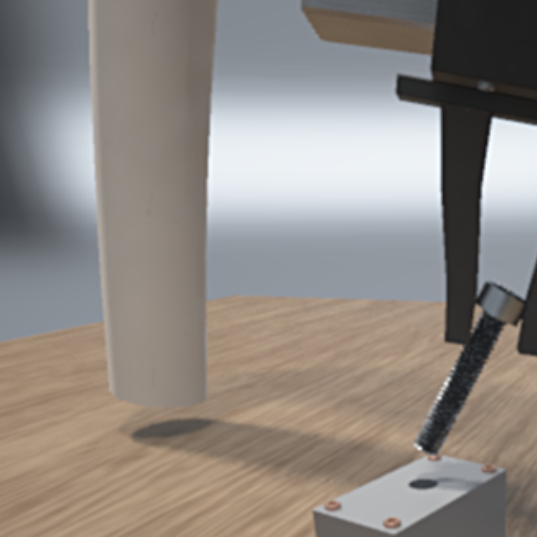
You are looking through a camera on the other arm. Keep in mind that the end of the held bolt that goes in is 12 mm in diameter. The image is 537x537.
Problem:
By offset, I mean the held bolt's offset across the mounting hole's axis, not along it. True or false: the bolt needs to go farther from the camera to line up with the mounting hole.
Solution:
False
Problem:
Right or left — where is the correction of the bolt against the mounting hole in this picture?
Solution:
Left
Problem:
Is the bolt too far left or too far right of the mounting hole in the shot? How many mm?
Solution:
Right, 1.4 mm
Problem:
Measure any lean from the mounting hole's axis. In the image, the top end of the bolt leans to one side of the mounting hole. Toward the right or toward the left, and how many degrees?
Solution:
Toward the right, 29°
